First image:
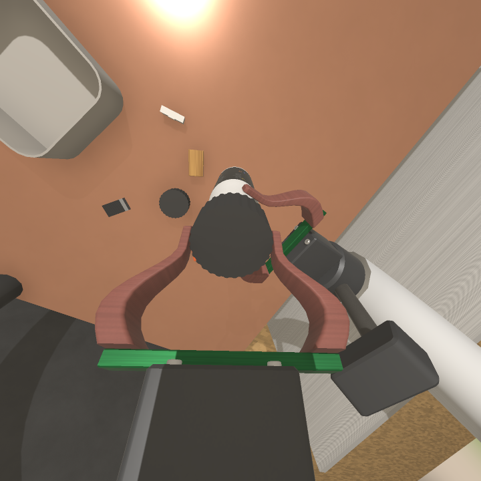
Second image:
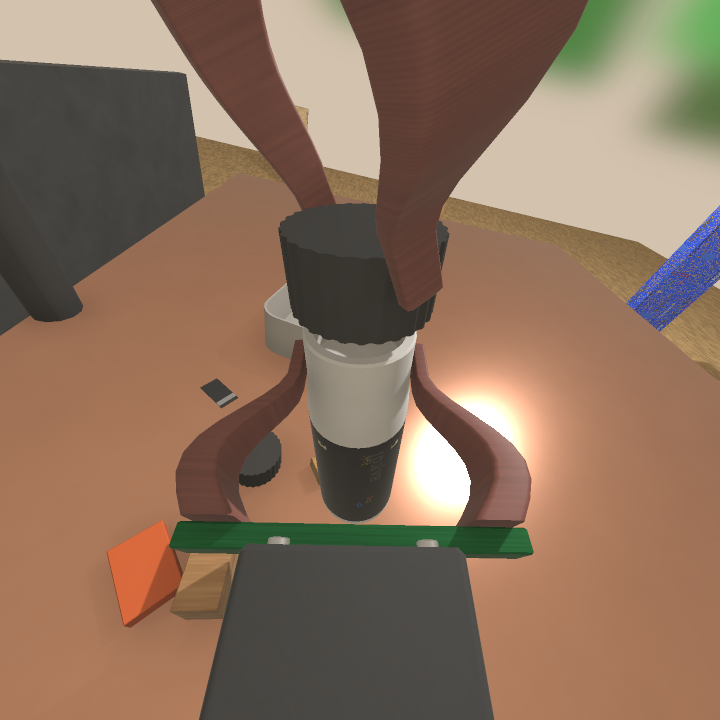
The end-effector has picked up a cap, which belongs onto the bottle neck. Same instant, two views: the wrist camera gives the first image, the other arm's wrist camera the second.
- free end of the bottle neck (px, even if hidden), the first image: (232, 222)
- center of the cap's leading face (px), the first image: (232, 227)
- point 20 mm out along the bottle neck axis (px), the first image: (232, 233)
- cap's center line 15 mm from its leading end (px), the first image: (232, 236)
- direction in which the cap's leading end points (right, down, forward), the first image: [-0.03, -0.46, 0.89]
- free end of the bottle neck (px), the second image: (359, 327)
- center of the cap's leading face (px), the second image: (362, 301)
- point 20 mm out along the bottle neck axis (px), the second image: (361, 277)
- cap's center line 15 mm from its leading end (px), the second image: (363, 259)
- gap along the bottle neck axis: 0.0108 m
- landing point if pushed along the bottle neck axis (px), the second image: (361, 327)
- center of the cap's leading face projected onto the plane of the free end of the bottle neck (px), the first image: (232, 221)
